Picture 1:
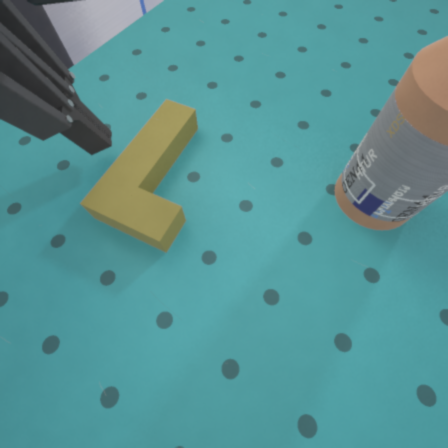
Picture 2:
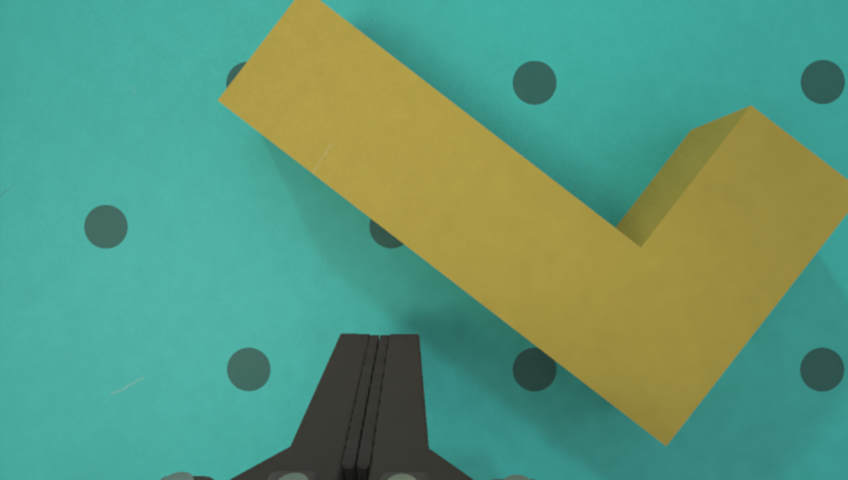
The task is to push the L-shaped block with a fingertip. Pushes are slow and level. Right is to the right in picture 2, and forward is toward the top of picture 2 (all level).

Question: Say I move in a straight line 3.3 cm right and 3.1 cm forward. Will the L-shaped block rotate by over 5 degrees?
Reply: No

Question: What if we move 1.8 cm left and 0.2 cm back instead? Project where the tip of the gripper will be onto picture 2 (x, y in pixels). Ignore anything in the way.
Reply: (301, 383)

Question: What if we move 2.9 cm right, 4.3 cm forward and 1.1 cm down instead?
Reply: (501, 186)
